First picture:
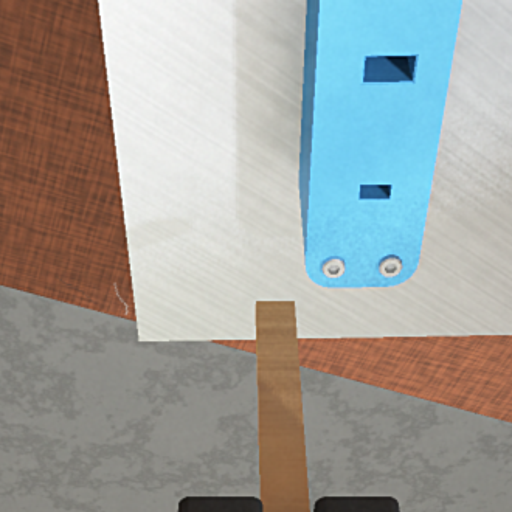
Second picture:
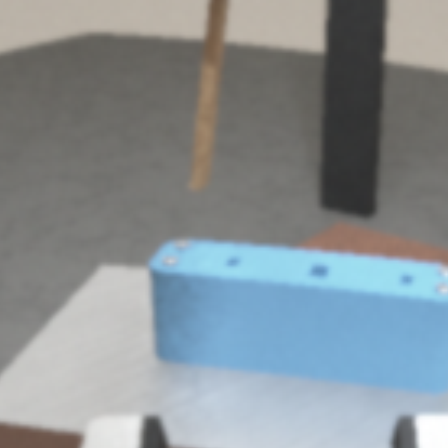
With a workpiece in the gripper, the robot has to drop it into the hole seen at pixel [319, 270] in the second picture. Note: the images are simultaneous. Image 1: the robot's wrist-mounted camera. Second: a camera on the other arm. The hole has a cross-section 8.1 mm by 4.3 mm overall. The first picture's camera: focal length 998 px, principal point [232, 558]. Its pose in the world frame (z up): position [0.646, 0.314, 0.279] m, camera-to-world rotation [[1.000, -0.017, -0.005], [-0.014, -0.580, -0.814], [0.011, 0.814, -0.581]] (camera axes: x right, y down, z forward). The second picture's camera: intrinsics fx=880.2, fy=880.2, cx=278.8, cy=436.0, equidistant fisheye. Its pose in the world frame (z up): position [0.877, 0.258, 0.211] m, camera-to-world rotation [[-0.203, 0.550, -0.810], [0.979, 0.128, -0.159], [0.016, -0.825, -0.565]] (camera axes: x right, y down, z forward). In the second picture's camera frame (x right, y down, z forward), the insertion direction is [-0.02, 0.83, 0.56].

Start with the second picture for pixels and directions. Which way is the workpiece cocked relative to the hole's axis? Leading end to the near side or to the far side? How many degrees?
Far side, 0.9°
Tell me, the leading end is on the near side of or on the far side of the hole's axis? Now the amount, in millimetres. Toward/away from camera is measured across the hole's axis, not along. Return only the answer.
Far side, 26 mm
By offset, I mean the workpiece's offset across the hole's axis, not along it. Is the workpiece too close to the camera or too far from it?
Too far
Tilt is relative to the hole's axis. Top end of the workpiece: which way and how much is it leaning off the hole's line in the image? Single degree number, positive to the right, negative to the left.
6.3°
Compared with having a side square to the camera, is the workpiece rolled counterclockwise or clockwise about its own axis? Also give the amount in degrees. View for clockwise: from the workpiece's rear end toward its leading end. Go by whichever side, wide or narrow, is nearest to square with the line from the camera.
Hard to tell from this view: probably between 45.0° clockwise and 14.0° counterclockwise. A closer look or another angle would help.
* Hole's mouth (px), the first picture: [389, 70]
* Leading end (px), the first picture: [274, 307]
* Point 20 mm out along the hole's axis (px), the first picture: [403, 140]
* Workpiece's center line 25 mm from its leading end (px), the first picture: [279, 394]
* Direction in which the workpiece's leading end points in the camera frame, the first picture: [0.00, -0.74, 0.67]
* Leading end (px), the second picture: [199, 186]
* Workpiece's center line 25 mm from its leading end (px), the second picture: [208, 99]
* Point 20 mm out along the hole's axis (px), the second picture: [322, 196]
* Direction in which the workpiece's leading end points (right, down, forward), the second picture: [-0.13, 0.81, 0.57]
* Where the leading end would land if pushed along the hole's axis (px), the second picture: [200, 232]
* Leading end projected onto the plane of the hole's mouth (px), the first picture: [272, 259]
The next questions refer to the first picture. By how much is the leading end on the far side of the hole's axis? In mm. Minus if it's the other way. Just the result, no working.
33
